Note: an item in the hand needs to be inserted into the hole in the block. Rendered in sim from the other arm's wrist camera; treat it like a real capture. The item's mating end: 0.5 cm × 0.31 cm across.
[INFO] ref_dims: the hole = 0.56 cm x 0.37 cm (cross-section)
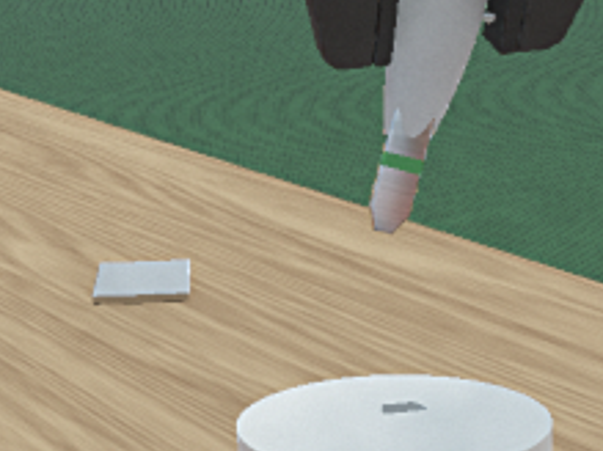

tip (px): [381, 232]
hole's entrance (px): [401, 407]
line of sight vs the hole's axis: 71.9 deg
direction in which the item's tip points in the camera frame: [-0.23, 0.97, 0.12]
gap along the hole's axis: 22.4 mm
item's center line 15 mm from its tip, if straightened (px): [377, 103]
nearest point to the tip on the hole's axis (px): [397, 230]
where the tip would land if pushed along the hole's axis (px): [385, 409]
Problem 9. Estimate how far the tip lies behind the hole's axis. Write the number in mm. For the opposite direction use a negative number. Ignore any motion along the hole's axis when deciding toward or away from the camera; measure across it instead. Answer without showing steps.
-0.6
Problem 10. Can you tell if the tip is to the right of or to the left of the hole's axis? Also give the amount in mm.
2.0 mm left
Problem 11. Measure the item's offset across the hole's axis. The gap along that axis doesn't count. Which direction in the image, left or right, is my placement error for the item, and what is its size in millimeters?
Left, 2.0 mm
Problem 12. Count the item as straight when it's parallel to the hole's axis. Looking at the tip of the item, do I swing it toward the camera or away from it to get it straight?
Away
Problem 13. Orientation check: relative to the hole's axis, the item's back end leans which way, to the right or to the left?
right
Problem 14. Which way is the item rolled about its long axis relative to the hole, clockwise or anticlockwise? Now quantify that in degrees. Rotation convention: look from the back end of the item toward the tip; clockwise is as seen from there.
Unclear from this view: probably between 8.0 deg clockwise and 22.0 deg anticlockwise. I'd look again from closer, or from another side.
